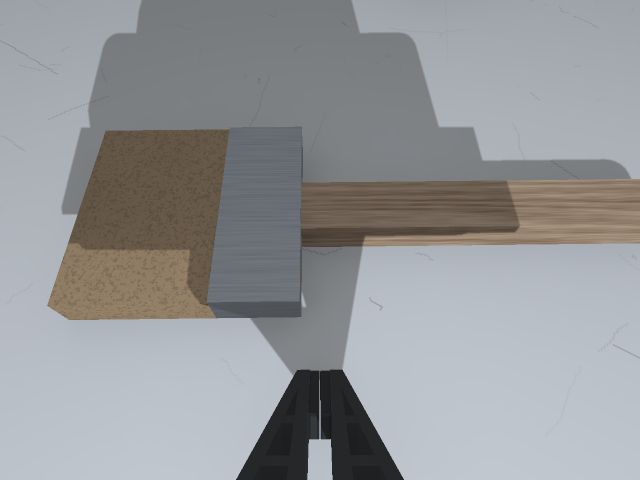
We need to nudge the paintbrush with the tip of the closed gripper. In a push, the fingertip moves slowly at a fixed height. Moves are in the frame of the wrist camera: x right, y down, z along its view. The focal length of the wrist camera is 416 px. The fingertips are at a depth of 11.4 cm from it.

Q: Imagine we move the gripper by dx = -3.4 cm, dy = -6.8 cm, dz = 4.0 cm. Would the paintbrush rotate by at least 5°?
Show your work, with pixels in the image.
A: The push goes from (319, 380) to (228, 159).
In the image, it goes mostly up.
The center of mass is at (295, 214).
The push's line passes left of the center of mass.
Pushing up, left of the center of mass, turns it clockwise.
Answer: Yes.
